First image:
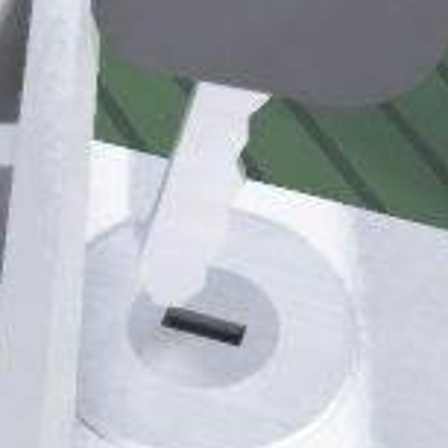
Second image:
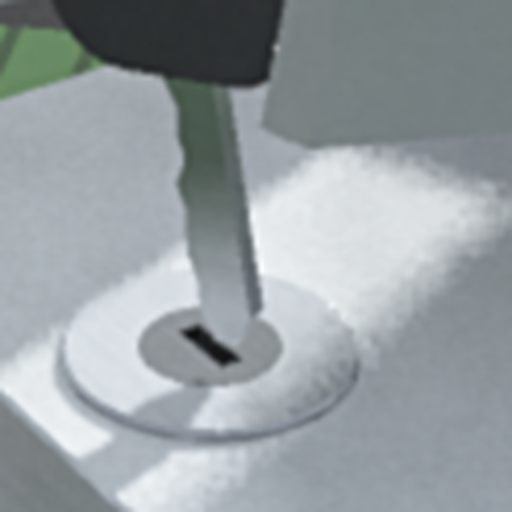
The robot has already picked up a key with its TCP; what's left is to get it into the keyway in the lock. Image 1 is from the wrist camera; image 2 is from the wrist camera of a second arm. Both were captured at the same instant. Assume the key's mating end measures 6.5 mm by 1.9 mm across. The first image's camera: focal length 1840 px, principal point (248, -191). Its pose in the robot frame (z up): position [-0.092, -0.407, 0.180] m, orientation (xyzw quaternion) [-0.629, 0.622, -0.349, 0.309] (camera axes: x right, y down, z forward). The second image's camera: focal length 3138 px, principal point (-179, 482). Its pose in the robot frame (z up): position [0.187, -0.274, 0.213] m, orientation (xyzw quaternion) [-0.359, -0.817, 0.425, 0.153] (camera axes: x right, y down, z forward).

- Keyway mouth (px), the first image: (203, 326)
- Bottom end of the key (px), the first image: (167, 296)
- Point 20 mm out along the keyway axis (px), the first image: (214, 149)
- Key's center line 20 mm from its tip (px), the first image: (229, 120)
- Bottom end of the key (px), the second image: (232, 338)
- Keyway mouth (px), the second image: (210, 345)
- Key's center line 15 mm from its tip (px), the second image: (206, 178)
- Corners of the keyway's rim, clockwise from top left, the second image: (177, 331), (198, 323), (243, 360), (221, 368)
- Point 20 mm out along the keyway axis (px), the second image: (214, 144)
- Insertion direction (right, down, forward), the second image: [0.05, 0.80, 0.59]
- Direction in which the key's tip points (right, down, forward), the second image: [0.21, 0.86, 0.46]
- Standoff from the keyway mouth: 2.5 mm
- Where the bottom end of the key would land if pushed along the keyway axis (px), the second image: (232, 363)
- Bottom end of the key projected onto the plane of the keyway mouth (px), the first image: (166, 316)

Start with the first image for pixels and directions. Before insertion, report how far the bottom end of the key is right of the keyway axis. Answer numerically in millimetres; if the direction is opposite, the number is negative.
-3.1

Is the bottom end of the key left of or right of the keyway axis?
Left

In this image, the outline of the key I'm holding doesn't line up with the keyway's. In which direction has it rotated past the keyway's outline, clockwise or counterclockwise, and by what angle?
Counterclockwise, 17°.

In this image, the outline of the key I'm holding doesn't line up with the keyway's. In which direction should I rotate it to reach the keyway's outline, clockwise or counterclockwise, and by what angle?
Clockwise, 17°.

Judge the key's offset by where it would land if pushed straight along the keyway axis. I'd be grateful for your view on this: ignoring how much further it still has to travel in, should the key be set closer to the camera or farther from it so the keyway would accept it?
closer

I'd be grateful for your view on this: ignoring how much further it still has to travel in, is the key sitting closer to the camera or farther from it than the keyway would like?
farther
